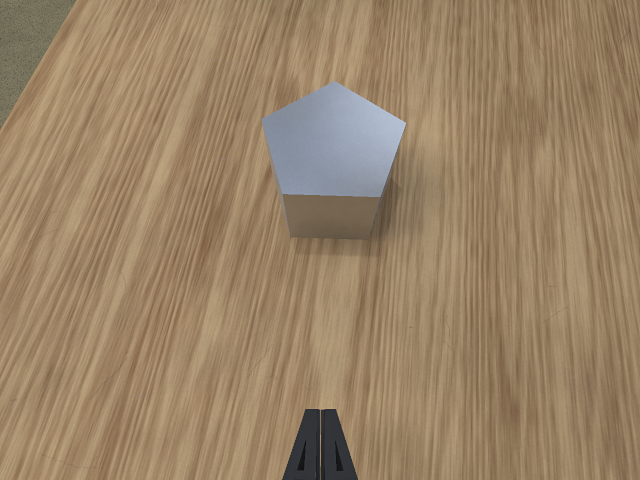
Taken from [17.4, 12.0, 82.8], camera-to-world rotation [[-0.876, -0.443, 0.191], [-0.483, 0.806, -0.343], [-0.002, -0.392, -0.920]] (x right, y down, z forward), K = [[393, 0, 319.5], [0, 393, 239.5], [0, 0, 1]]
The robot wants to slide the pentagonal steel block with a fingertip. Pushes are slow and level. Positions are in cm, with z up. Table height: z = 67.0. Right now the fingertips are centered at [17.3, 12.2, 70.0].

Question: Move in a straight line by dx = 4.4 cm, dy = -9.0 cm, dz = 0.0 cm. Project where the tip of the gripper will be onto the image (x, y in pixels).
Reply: [333, 139]

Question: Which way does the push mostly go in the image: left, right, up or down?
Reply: up

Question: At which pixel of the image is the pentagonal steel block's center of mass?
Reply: [331, 168]

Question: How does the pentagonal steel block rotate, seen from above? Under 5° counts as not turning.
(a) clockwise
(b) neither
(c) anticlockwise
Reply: b
